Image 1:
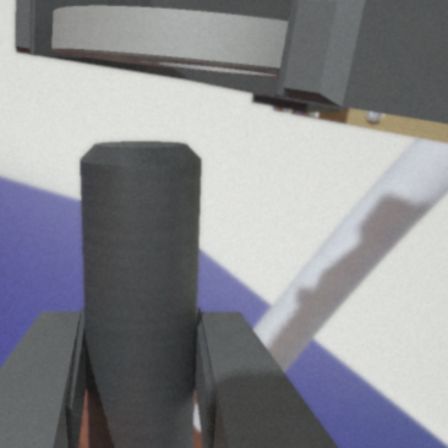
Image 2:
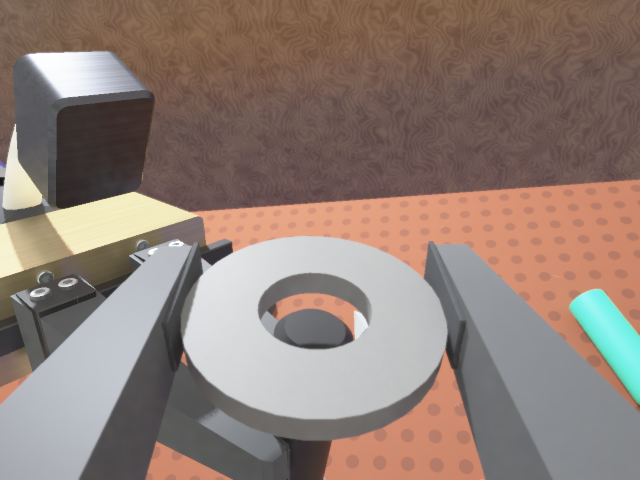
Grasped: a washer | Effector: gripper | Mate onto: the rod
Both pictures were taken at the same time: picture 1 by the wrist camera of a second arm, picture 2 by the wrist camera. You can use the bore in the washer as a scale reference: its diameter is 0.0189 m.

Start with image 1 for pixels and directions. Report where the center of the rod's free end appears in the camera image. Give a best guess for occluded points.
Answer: [140, 143]
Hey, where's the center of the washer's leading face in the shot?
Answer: [208, 68]
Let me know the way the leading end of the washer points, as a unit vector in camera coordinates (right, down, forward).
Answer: [-0.10, 0.94, 0.34]
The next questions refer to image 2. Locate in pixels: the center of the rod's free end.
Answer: [315, 328]
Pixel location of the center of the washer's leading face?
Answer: [314, 328]
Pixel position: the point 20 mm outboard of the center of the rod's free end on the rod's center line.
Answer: [329, 243]
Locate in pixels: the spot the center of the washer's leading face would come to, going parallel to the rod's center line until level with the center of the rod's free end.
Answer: [307, 369]
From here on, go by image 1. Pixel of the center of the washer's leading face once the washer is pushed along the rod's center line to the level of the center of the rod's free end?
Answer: [206, 140]
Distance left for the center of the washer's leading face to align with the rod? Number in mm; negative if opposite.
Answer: 9.0
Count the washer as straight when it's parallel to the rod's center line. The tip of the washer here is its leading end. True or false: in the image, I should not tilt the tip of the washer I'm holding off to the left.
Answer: True
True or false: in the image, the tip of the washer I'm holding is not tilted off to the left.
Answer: False
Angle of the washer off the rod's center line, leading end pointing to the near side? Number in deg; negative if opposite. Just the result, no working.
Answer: -1
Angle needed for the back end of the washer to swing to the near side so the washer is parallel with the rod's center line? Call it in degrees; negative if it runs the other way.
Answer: -1
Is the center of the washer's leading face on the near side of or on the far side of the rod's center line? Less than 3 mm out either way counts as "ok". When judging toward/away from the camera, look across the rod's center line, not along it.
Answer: Far side
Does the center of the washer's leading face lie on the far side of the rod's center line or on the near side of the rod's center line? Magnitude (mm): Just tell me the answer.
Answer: Far side, 7.3 mm
